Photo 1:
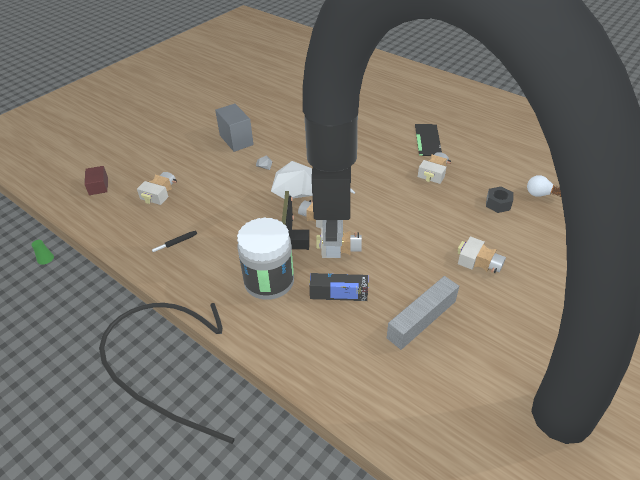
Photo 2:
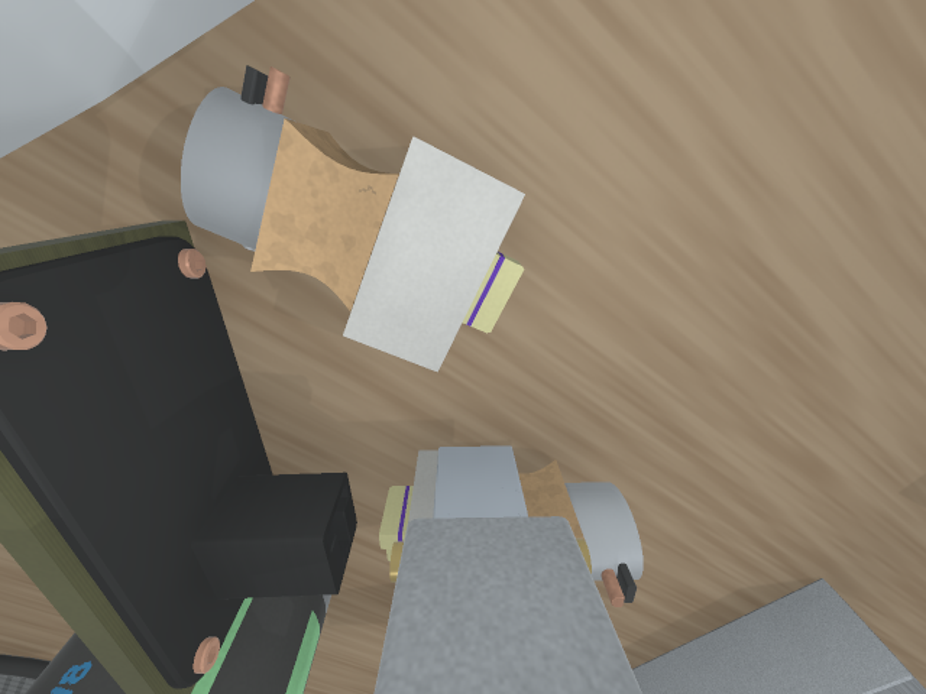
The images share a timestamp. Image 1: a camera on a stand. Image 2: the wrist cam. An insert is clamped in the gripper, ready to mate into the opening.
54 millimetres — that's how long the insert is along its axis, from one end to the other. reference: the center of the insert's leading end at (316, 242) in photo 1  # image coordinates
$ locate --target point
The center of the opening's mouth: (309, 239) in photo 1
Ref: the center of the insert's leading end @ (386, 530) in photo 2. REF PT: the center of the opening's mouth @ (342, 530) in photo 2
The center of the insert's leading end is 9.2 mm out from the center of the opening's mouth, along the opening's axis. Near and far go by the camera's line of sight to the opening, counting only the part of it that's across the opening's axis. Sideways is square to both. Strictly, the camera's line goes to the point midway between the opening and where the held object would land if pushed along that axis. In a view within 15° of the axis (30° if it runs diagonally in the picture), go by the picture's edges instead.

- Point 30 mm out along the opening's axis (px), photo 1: (333, 239)
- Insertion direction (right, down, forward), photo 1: [-1.00, -0.01, 0.03]
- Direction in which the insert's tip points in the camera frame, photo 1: [-1.00, -0.01, 0.05]
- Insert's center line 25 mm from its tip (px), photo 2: (494, 529)
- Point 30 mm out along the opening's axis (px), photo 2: (476, 525)
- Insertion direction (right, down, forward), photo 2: [-1.00, 0.03, -0.02]
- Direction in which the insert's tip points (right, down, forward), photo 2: [-1.00, 0.01, -0.01]
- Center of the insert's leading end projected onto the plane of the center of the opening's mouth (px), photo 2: (347, 532)
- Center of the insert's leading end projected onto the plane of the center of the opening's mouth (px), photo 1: (309, 242)

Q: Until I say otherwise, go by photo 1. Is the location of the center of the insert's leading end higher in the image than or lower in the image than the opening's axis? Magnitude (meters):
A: 0.0038 m lower

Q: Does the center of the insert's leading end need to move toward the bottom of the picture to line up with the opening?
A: No

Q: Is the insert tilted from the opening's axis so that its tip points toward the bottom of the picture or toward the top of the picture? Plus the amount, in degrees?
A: 0°

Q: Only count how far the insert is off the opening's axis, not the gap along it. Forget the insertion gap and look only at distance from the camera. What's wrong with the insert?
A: Too close to the camera.

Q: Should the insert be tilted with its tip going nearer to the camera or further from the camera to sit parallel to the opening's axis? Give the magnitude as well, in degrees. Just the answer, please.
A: 1° nearer

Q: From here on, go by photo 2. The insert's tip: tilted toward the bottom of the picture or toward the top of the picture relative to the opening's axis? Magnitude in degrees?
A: 1° up
